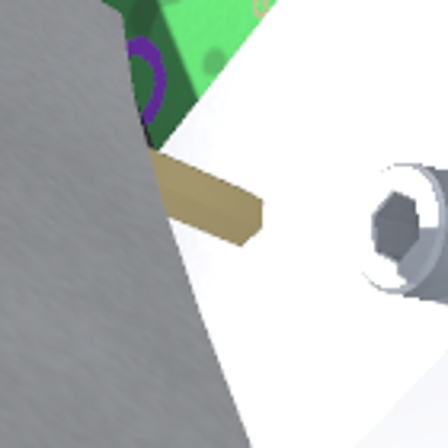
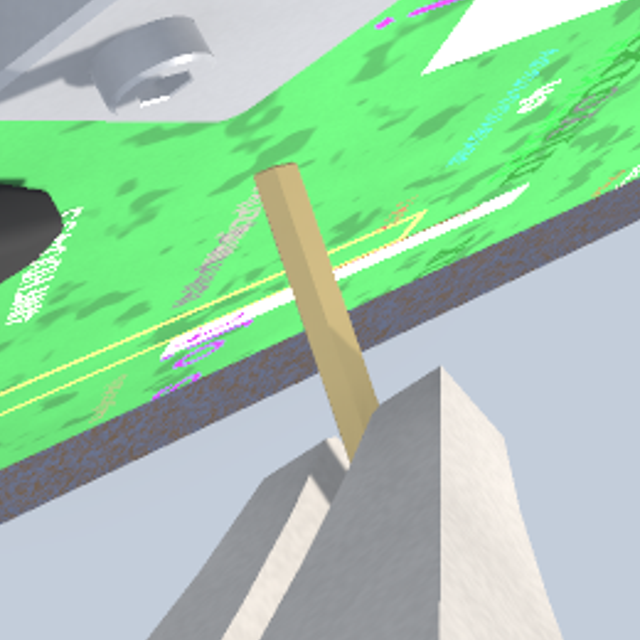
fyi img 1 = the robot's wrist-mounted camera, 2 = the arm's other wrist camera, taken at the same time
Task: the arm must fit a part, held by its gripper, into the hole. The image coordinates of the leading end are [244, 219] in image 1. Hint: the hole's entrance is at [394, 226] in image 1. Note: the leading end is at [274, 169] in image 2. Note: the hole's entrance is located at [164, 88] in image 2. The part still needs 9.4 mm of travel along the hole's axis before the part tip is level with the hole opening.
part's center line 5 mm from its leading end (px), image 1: [194, 197]
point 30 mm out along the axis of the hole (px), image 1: [20, 148]
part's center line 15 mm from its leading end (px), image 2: [339, 359]
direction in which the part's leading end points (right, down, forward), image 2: [-0.34, -0.94, 0.09]
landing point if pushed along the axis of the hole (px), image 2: [215, 63]
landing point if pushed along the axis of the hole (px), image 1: [350, 240]
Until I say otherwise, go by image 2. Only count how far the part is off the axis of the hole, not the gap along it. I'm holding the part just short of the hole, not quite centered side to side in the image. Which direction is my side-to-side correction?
Leftward.
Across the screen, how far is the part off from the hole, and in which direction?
4.2 mm to the right
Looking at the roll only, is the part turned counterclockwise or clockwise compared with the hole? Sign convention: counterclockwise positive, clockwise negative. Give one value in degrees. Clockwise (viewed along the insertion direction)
-2.1
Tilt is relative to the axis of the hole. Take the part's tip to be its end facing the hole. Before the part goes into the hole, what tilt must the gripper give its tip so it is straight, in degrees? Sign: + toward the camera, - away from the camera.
-4.9°
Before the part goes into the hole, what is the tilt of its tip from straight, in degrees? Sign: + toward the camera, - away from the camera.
+4.9°
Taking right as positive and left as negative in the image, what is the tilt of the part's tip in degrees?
9.9°
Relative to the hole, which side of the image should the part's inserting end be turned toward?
Left
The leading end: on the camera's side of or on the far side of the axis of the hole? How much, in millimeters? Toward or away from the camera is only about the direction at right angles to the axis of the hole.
0.1 mm to the far side
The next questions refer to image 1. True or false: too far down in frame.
True
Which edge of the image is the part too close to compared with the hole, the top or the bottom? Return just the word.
bottom
